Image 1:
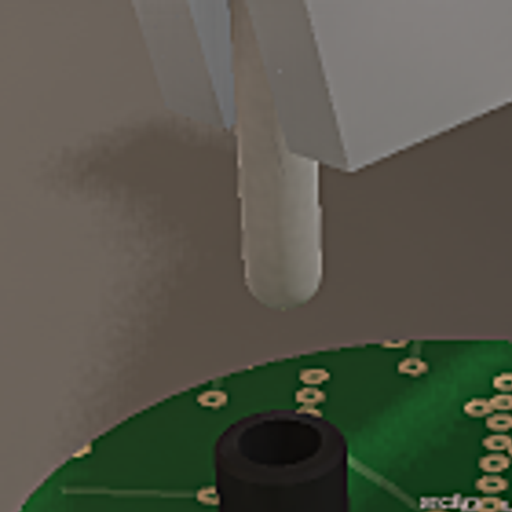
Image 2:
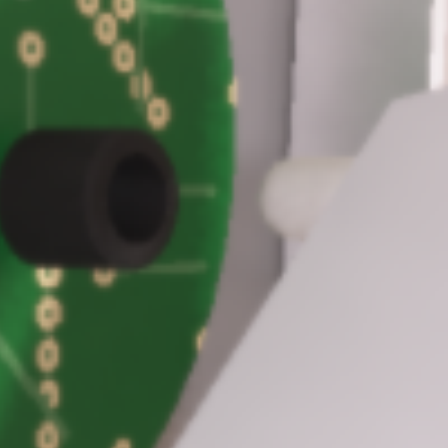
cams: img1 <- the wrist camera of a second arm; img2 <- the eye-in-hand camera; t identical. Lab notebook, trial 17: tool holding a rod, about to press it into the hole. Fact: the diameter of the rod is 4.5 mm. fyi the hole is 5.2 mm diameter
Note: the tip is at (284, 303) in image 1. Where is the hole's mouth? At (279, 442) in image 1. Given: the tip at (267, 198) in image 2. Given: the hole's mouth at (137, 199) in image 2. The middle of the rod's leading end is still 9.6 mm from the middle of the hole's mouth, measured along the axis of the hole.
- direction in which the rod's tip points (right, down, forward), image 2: [-0.87, -0.01, 0.49]
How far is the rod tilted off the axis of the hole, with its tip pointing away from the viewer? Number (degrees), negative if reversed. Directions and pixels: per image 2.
0
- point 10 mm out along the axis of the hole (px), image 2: (281, 200)
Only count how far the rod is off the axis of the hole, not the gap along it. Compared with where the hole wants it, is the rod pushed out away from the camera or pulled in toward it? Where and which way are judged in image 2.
Pulled in
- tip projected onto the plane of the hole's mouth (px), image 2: (128, 197)
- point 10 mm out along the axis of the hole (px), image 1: (272, 297)
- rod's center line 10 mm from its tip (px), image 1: (277, 148)
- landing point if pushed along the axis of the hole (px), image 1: (291, 443)
